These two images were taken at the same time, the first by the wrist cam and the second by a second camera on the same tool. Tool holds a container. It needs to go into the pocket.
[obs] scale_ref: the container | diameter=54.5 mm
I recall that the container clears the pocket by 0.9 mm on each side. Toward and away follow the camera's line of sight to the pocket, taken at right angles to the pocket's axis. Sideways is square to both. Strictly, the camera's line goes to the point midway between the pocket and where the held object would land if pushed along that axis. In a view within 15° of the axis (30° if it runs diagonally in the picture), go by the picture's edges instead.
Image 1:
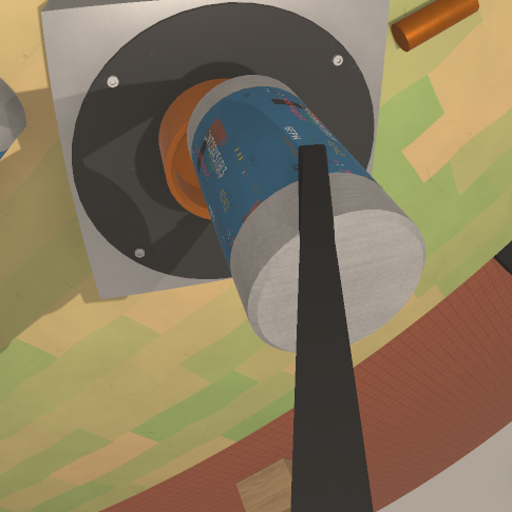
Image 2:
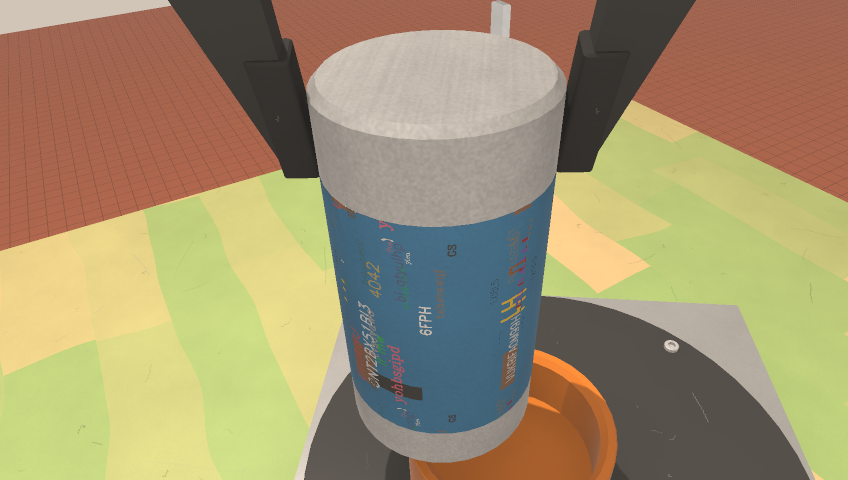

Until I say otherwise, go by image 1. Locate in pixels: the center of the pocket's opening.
[233, 165]
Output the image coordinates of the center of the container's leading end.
[246, 130]
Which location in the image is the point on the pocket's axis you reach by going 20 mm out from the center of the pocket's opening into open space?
[243, 187]
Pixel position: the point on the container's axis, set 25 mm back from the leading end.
[262, 157]
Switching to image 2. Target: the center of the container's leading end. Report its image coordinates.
[441, 388]
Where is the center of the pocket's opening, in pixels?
[510, 422]
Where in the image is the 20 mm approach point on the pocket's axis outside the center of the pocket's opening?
[514, 381]
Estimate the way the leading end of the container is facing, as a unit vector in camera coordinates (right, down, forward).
[0.03, 0.79, 0.61]
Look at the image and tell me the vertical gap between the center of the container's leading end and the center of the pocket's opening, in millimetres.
8.4 mm
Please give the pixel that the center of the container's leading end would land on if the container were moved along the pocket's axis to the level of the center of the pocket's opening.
[441, 404]
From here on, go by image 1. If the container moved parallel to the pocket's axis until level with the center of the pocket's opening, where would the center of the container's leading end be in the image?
[241, 123]
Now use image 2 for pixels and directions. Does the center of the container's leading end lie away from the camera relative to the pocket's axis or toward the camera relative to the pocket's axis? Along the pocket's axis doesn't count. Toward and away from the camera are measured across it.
Away
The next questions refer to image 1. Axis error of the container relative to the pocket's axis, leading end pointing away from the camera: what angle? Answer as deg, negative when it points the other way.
0
